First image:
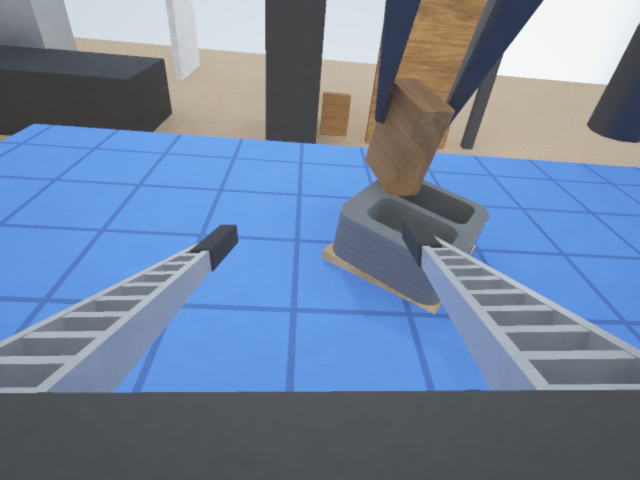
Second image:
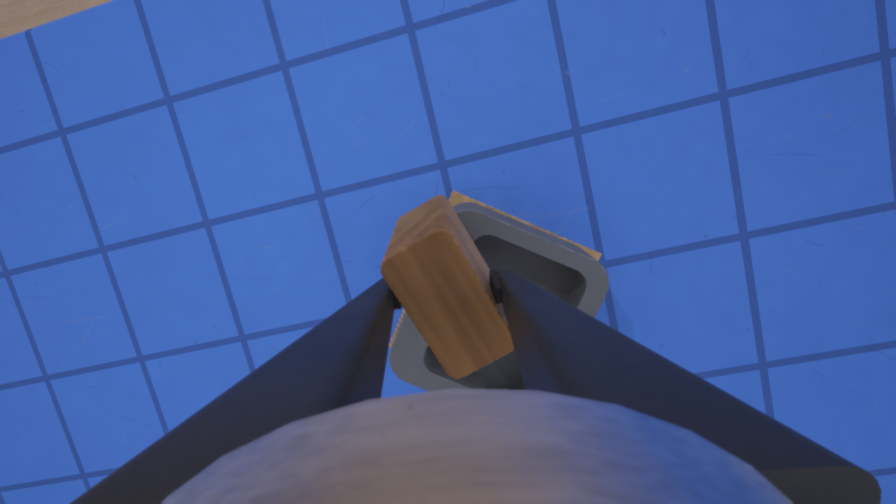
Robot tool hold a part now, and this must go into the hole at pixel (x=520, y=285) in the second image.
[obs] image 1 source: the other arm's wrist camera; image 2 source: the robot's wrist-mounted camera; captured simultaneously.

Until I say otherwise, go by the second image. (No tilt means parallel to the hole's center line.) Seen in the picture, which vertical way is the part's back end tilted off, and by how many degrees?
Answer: Down, 5°
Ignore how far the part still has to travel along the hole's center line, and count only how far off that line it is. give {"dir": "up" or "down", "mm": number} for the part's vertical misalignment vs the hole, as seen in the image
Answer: {"dir": "up", "mm": 13.4}
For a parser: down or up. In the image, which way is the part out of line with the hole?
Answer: up
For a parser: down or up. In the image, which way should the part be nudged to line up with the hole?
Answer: down
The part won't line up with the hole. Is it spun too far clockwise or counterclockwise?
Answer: It's spun 37° too far clockwise.
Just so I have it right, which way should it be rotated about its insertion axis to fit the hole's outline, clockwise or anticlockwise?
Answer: Anticlockwise
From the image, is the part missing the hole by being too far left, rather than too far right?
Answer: Yes
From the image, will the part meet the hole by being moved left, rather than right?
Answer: No
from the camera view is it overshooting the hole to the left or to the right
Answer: to the left
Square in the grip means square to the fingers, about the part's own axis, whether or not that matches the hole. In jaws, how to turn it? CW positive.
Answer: +27°
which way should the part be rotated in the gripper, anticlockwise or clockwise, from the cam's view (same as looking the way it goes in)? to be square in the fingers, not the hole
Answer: clockwise
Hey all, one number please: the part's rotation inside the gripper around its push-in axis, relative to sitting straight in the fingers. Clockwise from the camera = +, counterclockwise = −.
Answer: -27°
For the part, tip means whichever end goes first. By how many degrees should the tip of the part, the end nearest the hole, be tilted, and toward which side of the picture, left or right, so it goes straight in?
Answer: 3° to the right
